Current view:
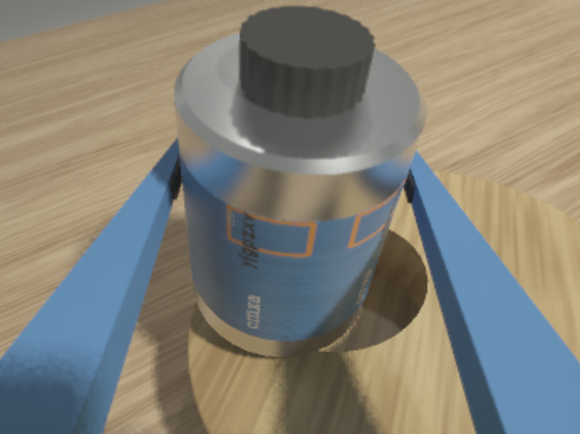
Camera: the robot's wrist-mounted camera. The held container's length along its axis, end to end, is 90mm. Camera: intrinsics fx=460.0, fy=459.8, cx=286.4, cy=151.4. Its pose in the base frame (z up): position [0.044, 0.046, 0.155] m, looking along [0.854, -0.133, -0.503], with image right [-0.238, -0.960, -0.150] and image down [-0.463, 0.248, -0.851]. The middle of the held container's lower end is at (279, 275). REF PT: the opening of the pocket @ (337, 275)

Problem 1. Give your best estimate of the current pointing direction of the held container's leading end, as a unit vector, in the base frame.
[0.23, 0.17, -0.96]
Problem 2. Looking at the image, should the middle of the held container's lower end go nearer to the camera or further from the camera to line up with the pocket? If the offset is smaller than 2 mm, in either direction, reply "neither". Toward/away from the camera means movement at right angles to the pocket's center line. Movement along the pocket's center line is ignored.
Further
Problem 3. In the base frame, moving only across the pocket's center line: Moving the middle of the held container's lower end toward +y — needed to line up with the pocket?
No
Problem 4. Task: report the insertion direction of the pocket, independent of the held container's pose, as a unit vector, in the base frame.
[0.00, 0.00, -1.00]
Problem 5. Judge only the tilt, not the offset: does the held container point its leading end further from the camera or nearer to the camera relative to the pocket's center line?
Further
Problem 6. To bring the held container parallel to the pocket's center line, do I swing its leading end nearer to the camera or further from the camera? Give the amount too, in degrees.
Nearer, 12°
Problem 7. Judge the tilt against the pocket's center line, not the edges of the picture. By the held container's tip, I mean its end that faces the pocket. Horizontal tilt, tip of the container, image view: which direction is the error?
Left
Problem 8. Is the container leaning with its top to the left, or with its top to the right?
Top to the right
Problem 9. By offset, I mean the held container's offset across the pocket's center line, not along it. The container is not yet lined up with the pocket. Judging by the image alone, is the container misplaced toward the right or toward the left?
Toward the left
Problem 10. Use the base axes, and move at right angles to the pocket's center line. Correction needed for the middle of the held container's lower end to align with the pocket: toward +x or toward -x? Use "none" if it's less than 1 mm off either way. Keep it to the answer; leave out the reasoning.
none
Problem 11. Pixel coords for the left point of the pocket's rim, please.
(253, 290)
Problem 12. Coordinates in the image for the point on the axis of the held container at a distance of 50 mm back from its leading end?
(291, 169)
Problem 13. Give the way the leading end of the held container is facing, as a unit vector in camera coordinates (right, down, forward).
[-0.08, 0.75, 0.65]
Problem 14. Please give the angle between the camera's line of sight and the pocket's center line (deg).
44°
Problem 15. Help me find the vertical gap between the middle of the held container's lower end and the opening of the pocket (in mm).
8.0 mm
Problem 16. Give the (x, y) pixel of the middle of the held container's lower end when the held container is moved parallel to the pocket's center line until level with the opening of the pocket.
(283, 291)
